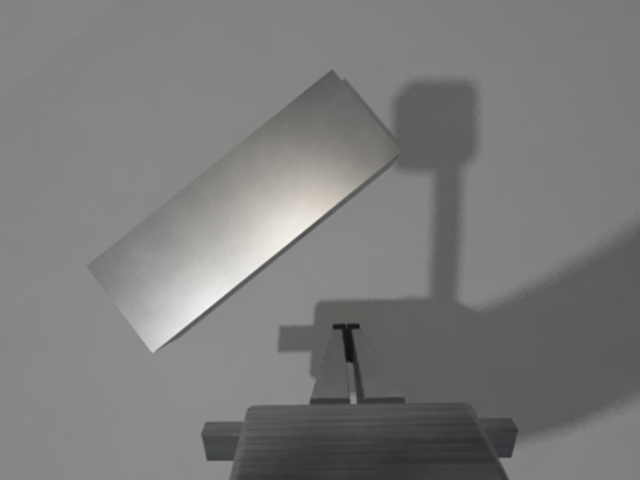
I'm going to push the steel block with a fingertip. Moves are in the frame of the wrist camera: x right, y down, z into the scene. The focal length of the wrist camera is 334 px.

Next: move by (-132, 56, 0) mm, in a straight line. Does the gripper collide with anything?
No.
